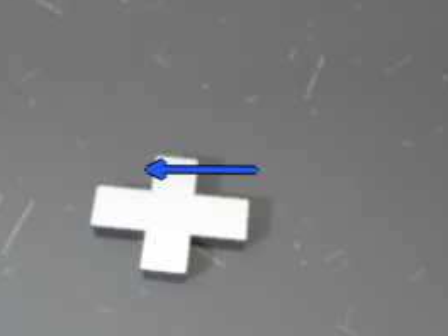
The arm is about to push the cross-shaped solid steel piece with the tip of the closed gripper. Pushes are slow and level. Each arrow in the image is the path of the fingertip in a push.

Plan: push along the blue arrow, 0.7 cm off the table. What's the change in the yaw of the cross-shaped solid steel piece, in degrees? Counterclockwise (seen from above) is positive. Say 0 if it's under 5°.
40
